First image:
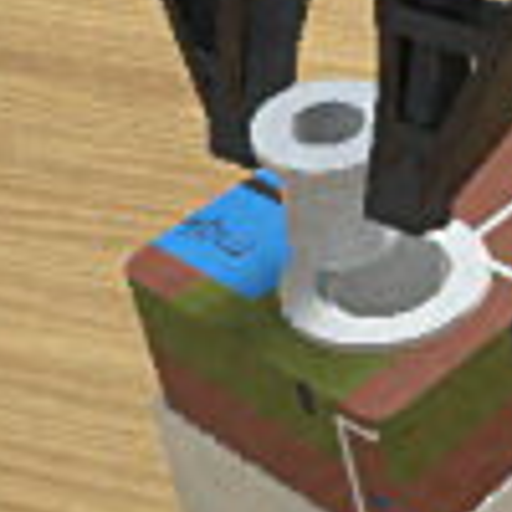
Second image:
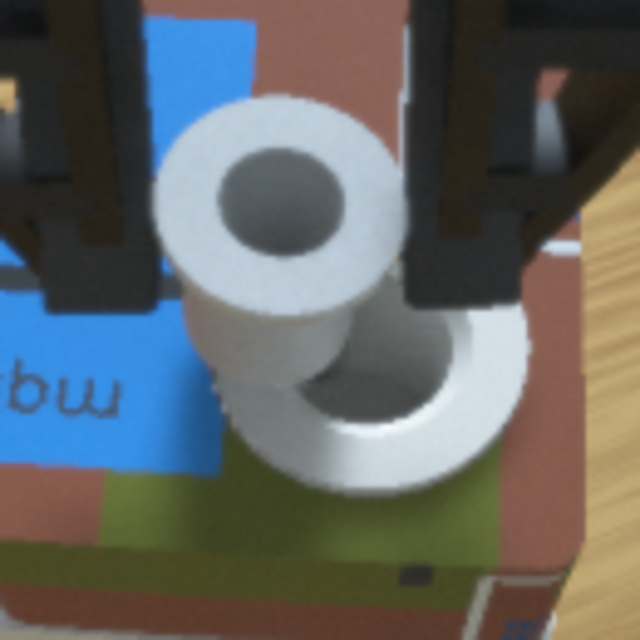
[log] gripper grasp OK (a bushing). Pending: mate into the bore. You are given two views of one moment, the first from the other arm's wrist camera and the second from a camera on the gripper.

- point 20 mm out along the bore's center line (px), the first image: (359, 147)
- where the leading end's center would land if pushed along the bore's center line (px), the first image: (344, 245)

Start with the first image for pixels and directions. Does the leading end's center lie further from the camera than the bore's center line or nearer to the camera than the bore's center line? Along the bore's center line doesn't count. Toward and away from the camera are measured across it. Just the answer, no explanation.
further

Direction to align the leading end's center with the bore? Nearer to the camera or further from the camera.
nearer

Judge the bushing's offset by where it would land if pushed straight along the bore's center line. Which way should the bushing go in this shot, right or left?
It should go right.

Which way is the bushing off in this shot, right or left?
It's off to the left.
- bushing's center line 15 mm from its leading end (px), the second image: (278, 223)
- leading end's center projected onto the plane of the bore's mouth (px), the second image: (267, 320)
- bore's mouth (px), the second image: (368, 339)

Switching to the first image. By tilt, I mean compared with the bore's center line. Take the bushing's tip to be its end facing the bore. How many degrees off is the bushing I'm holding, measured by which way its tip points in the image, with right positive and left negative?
-3°

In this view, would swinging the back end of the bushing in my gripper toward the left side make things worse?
No
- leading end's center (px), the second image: (267, 310)
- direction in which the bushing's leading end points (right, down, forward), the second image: [-0.02, 0.47, 0.88]
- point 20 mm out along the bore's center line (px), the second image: (378, 221)
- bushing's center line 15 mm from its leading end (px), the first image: (330, 144)
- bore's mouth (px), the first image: (383, 273)
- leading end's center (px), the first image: (342, 234)
